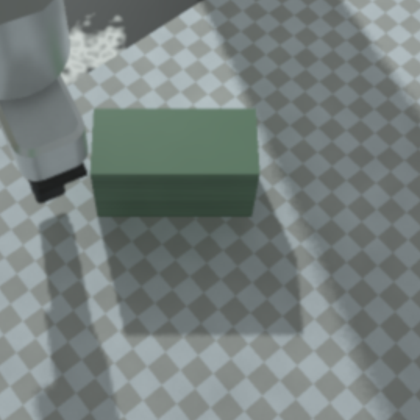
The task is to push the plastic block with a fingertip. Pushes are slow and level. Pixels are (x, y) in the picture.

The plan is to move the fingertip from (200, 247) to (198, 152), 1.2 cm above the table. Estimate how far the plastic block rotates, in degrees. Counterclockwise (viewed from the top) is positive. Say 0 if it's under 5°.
48
